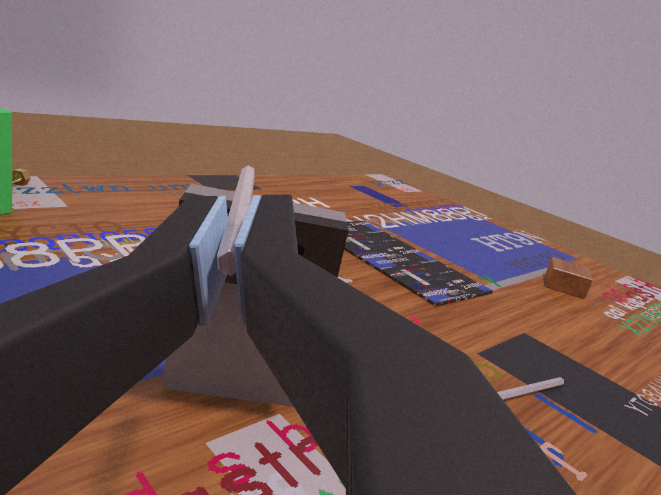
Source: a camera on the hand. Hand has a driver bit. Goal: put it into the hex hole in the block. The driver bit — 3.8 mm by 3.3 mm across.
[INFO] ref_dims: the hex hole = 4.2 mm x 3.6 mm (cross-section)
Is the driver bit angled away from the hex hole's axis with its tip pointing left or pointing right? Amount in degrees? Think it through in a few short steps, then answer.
Tip at (248, 172)
50 mm back along its center line: (238, 217)
If it were straight, that would be at (220, 235)
The difference has a component of 15.6 px right
At about 5.63 px/mm, that's 15.6 / 5.63 = 2.8 mm
Its back end leans asin(2.8 / 50) = 3° that way, so its tip points left
So: Left, 3 degrees

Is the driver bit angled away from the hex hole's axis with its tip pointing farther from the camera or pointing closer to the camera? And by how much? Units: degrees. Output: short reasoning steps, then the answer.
If it were straight, the driver bit would be seen about 14° from end-on
It's seen about 10° from end-on
Its back end leans 14 - 10 = 4° closer to the camera, so its tip points farther from the camera
So: Farther, 4 degrees

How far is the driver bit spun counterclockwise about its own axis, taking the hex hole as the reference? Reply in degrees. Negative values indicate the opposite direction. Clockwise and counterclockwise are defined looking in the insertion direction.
13

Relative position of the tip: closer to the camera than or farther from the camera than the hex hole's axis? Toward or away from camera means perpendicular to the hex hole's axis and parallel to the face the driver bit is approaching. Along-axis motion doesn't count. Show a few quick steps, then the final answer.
Tip at (248, 172), hex hole at (298, 250)
Gap along the axis ≈ 7.4 mm
Pushed straight in, it lands at (251, 166)
Its miss has a component of 74.3 px closer to the camera
Scale that way ≈ 3.28 px/mm
Offset = 74.3 / 3.28 = 22.7 mm
So: Closer

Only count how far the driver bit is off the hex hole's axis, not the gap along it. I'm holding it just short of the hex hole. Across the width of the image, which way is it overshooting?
To the left.

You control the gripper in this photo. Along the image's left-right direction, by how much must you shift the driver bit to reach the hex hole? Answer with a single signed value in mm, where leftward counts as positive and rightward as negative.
-17.8 mm

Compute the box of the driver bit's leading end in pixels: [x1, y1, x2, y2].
[241, 165, 254, 178]

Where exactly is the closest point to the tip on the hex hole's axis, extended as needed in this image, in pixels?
(297, 260)
